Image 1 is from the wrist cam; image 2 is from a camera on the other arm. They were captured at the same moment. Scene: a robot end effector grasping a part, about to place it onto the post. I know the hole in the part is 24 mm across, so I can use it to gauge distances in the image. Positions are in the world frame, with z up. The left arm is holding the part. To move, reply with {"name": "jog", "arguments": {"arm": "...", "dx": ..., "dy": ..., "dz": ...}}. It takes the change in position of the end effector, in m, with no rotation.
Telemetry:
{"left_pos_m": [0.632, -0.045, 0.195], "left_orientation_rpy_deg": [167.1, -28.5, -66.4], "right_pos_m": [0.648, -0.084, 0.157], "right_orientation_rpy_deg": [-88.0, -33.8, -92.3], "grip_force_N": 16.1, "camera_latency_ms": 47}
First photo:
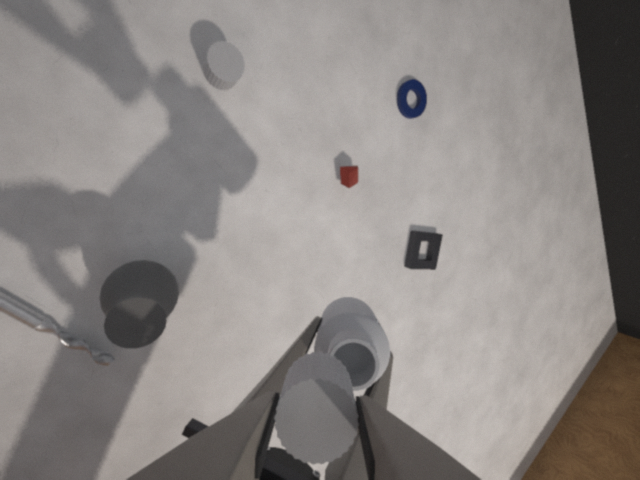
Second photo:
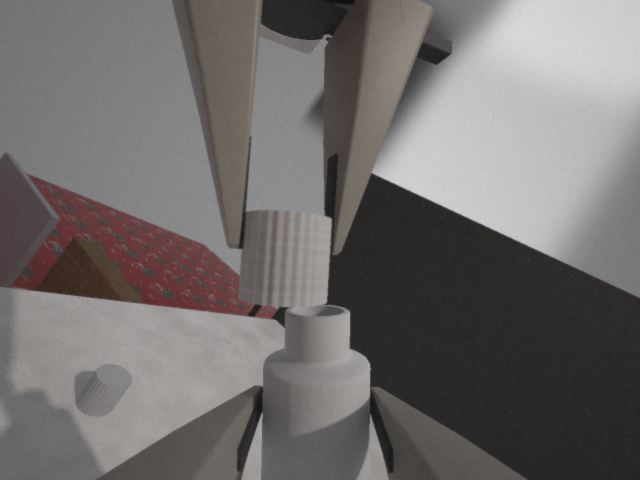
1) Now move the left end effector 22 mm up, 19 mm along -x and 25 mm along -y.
{"name": "jog", "arguments": {"arm": "left", "dx": -0.019, "dy": -0.025, "dz": 0.022}}
